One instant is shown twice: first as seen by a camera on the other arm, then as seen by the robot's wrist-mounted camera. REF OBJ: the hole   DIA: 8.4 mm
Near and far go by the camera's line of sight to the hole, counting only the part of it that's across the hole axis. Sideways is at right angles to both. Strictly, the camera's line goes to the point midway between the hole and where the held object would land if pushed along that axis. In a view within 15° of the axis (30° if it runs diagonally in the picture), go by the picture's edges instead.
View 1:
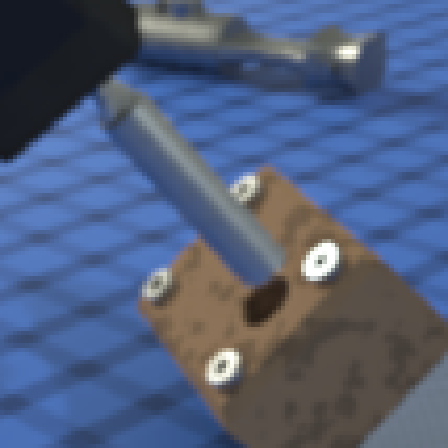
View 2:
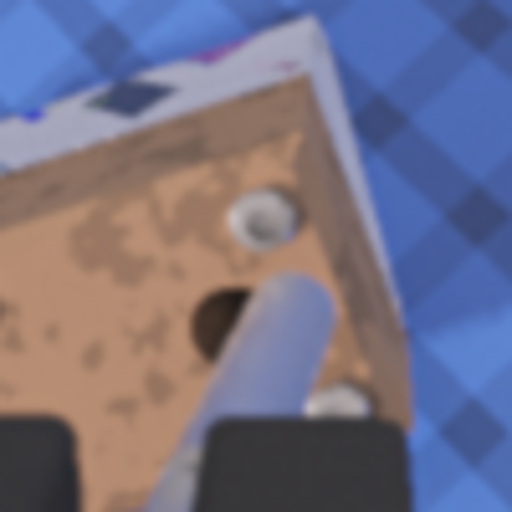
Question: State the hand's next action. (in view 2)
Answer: Swing the held bit's tail end 8° to the right and 2° further from the camera, pivoting on its leading end. Shift the held bit 5 mm to the left and 6 mm further from the camera. Then slide it straight in.
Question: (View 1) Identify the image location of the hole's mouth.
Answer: [265, 300]
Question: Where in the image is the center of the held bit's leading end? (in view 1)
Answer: [266, 270]
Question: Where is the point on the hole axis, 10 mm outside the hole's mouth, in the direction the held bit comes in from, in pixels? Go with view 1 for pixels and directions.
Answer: [217, 259]
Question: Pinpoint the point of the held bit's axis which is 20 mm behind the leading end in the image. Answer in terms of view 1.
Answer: [170, 163]
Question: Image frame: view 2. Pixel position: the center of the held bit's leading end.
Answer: [294, 309]
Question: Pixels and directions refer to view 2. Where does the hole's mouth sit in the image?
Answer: [236, 329]
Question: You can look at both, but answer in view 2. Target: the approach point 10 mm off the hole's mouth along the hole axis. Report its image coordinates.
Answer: [227, 386]
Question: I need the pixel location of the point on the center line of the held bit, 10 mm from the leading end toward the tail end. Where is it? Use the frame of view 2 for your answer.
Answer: [271, 362]
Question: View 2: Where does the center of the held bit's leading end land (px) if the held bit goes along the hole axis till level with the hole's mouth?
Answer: [297, 271]
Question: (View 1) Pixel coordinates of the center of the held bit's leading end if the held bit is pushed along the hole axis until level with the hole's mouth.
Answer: [302, 302]
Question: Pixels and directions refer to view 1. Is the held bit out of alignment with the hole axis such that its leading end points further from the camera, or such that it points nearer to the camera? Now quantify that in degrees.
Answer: nearer, 6°
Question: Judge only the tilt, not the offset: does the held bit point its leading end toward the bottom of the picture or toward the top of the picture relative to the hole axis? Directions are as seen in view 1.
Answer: down
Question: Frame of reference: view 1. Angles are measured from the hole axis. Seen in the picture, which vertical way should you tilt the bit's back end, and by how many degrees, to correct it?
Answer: Down, 6°
